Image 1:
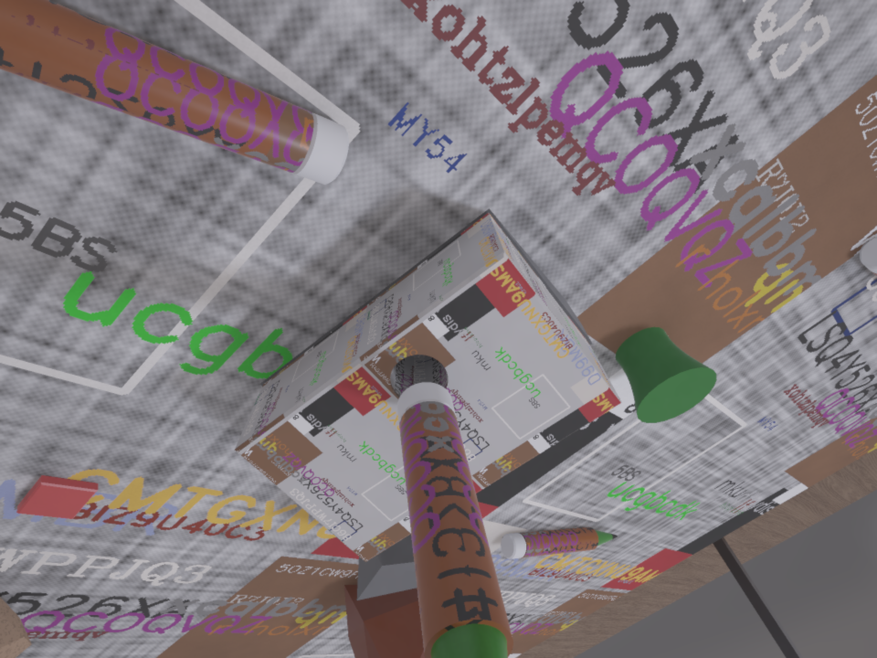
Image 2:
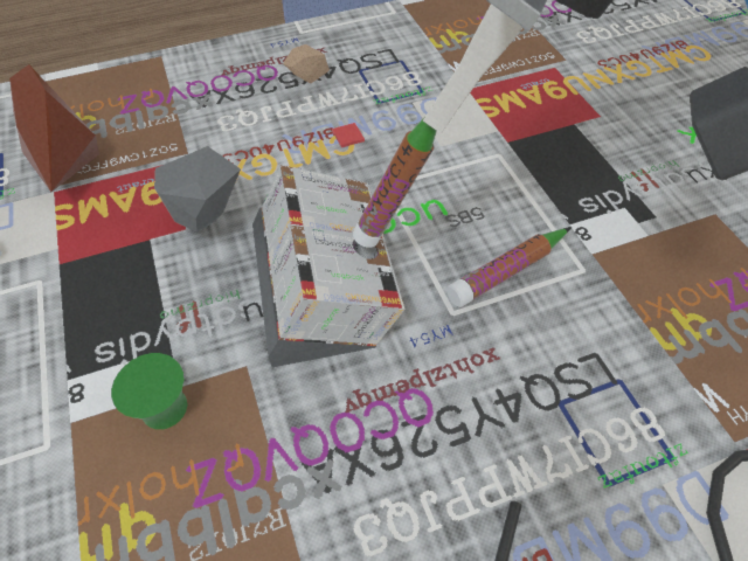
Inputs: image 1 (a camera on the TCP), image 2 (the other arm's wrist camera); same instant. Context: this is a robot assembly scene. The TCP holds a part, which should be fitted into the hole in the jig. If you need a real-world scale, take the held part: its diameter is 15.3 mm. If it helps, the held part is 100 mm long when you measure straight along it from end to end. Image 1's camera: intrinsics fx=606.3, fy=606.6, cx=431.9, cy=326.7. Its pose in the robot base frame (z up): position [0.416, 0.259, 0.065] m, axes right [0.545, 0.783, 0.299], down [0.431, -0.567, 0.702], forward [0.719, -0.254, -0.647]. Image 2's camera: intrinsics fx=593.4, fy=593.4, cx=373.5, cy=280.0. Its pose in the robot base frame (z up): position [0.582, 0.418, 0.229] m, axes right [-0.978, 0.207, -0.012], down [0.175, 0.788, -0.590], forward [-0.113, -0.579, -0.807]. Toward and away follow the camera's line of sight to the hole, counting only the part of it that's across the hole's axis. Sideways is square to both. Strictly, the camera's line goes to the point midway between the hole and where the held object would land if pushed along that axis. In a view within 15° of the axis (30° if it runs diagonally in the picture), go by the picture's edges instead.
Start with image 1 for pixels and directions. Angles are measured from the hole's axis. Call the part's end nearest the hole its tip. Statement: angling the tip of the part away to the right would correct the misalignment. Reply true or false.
true
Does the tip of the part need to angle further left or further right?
Further right
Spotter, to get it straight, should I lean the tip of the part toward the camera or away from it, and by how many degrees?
Away from the camera, 1.7°
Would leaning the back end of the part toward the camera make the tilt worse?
No
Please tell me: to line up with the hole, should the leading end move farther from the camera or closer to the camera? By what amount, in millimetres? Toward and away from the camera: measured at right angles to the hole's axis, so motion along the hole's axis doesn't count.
Closer, 3.4 mm
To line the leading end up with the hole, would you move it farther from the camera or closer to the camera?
Closer
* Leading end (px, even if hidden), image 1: (424, 403)
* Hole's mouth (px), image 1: (419, 380)
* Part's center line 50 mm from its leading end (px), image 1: (449, 542)
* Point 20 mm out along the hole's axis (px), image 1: (419, 420)
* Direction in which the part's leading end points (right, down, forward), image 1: [-0.11, -0.46, 0.88]
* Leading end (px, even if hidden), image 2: (364, 237)
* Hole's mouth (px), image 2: (365, 247)
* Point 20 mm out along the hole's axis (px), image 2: (380, 224)
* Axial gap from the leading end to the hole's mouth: 7.1 mm
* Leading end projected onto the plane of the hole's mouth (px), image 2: (359, 245)
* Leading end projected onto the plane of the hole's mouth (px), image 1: (424, 390)
